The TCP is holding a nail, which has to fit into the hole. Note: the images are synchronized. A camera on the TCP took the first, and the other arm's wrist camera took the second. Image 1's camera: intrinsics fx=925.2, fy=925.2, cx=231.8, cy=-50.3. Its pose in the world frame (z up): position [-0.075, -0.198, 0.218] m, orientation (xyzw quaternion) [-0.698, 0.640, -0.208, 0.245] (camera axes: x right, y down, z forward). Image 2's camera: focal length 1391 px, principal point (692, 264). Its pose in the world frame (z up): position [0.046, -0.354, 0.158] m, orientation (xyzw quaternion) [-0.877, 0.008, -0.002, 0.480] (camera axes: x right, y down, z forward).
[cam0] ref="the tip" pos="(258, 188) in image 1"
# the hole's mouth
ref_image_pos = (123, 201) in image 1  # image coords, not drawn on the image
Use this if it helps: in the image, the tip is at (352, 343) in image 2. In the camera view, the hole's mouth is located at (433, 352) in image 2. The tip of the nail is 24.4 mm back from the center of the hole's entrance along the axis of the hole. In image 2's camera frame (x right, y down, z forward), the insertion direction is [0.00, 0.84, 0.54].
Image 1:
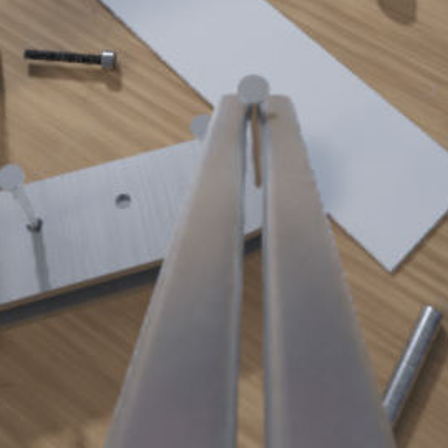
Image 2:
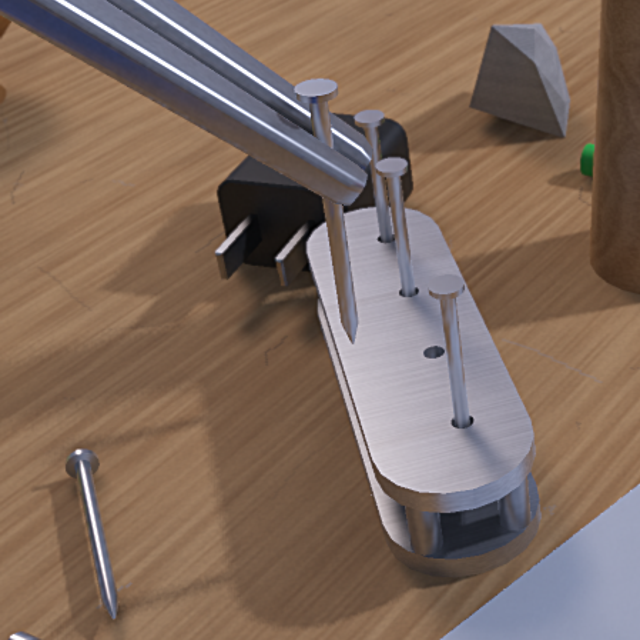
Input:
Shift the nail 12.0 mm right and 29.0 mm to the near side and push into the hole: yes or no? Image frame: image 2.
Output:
No. That move goes the wrong way. Move the nail 12.0 mm right and 29.0 mm to the far side. Then slide it straight in.
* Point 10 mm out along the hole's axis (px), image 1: (117, 183)
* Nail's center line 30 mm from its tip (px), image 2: (325, 154)
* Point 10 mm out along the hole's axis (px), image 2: (427, 303)
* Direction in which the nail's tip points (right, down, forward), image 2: [-0.01, 0.85, 0.52]
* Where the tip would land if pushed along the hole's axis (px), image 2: (374, 473)
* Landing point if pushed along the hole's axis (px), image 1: (258, 232)
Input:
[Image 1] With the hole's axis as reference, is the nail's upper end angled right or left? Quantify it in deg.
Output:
Left, 1°
